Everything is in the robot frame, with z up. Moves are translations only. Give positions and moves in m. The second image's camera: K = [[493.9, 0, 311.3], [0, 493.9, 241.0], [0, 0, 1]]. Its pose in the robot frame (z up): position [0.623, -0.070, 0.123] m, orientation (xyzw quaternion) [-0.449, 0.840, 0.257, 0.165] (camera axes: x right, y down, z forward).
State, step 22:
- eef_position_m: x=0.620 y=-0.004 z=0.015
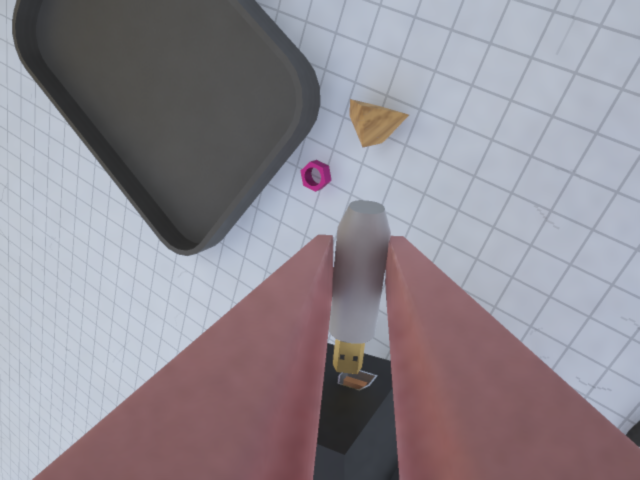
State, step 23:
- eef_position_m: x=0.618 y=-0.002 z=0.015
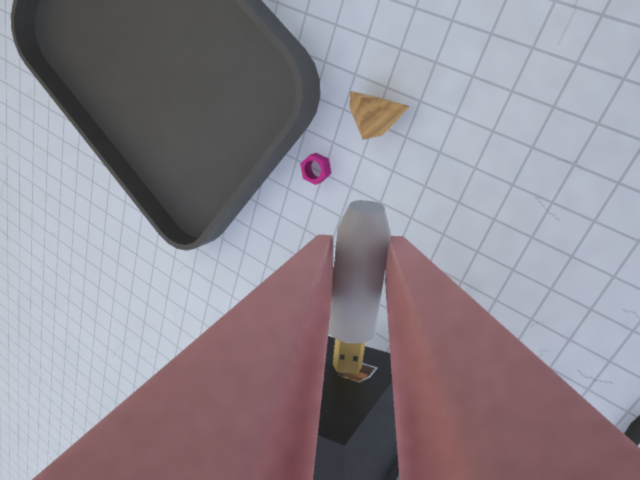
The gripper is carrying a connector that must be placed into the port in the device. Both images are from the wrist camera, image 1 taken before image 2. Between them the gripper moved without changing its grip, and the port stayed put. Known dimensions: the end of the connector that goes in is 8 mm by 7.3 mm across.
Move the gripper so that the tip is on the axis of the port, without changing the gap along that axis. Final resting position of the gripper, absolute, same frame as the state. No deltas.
x=0.616 y=-0.004 z=0.015
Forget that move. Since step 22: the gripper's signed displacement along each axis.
x=-0.002 y=0.002 z=0.000
